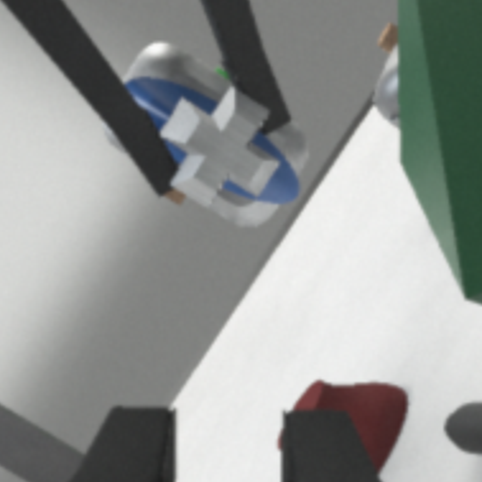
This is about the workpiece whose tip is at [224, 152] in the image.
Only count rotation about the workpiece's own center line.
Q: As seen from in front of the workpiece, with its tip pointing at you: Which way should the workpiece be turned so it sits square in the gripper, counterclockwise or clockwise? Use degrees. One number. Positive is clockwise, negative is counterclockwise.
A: +28

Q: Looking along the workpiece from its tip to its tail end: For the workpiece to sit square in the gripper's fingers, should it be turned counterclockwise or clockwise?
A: Clockwise

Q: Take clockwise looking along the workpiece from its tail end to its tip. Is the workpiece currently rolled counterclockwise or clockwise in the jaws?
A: Clockwise

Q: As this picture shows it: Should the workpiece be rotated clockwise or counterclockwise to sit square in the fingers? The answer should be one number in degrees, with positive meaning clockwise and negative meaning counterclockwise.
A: +28
